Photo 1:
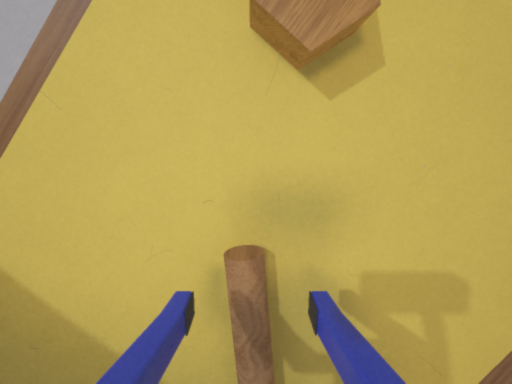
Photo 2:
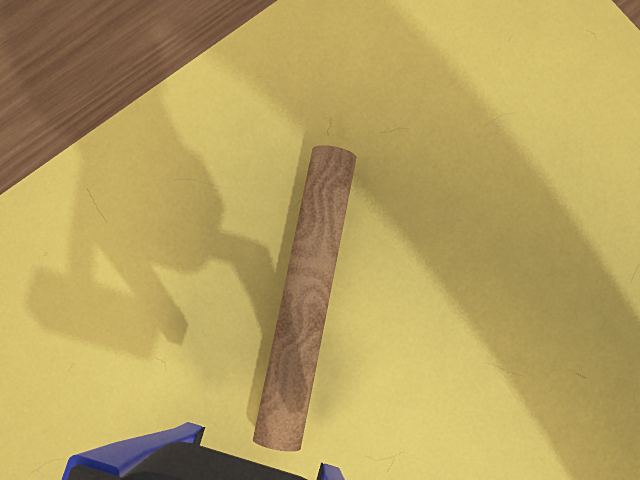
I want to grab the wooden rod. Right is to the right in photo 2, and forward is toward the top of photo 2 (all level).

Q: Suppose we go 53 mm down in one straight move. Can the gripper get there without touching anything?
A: Yes
